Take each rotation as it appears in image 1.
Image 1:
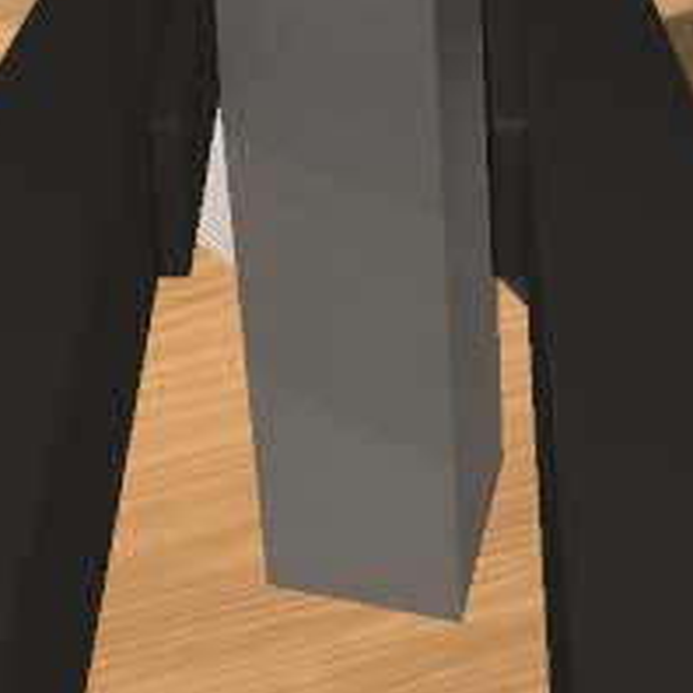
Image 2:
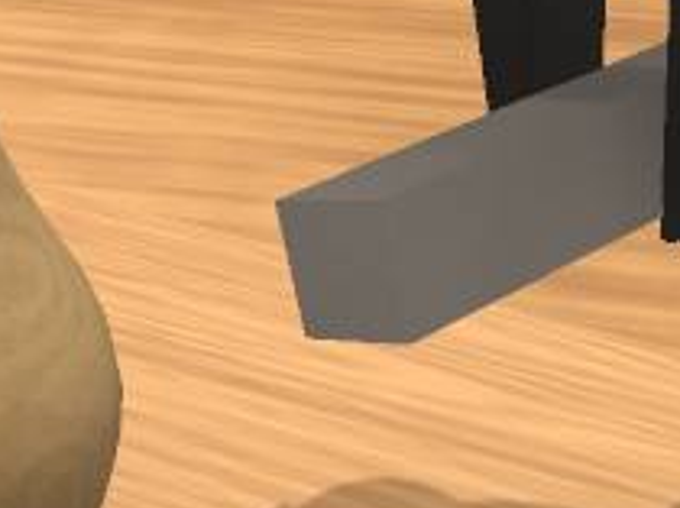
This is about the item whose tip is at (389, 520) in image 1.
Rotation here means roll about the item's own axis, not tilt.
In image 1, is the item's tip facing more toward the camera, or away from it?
Away
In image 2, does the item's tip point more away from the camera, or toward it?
Toward
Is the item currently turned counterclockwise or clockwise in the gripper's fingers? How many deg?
Clockwise, 14°
